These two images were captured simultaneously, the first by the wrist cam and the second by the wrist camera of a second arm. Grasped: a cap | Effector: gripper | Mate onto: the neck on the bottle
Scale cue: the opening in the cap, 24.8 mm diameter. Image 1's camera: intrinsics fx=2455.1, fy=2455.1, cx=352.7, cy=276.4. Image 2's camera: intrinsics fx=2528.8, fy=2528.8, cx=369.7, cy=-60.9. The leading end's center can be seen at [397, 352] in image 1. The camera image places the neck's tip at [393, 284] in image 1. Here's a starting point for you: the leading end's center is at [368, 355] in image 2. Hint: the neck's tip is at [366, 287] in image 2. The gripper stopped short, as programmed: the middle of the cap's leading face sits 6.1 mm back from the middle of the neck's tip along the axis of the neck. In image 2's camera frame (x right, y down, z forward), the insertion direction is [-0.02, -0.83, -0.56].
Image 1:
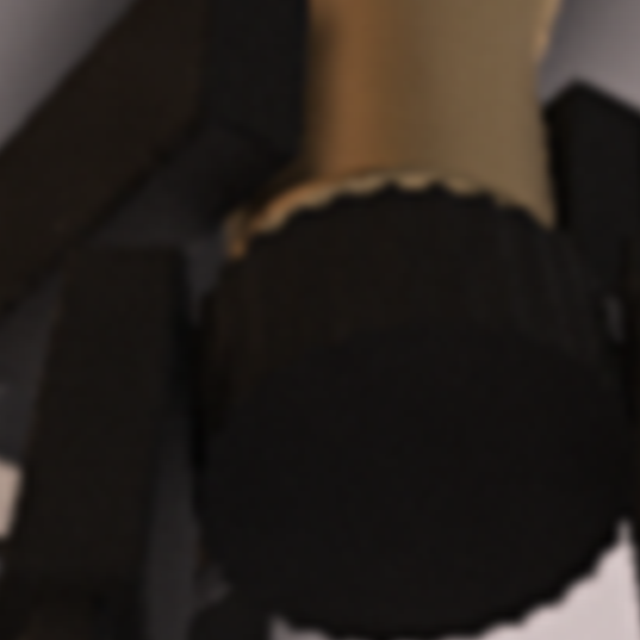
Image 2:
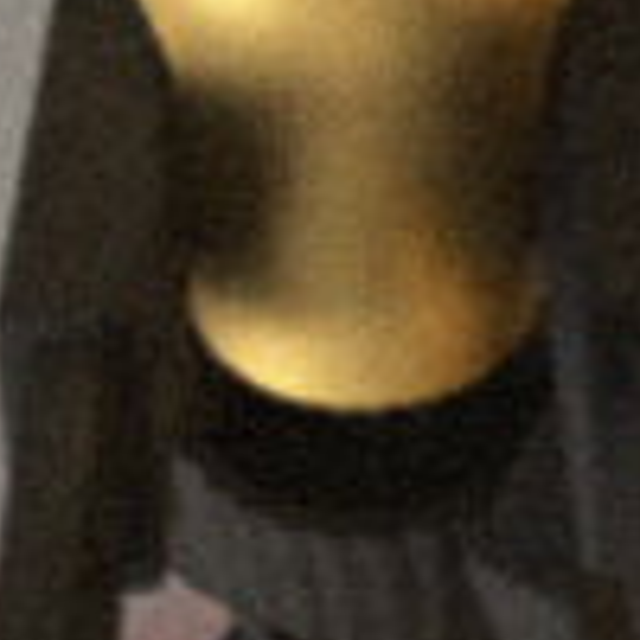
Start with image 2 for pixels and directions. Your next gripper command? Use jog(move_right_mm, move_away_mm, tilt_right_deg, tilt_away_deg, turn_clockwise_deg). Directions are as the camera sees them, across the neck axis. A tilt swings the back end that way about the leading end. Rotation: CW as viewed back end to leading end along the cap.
jog(0.0, 0.0, -3, -11, 0)
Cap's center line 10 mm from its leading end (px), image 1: [414, 451]
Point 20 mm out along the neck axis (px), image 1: [407, 520]
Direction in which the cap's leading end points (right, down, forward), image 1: [-0.09, -0.62, 0.78]
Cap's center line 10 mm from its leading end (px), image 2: [379, 438]
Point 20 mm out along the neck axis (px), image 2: [373, 499]
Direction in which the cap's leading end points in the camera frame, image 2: [-0.08, -0.70, -0.71]
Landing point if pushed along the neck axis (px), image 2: [366, 287]
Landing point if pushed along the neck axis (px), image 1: [393, 284]
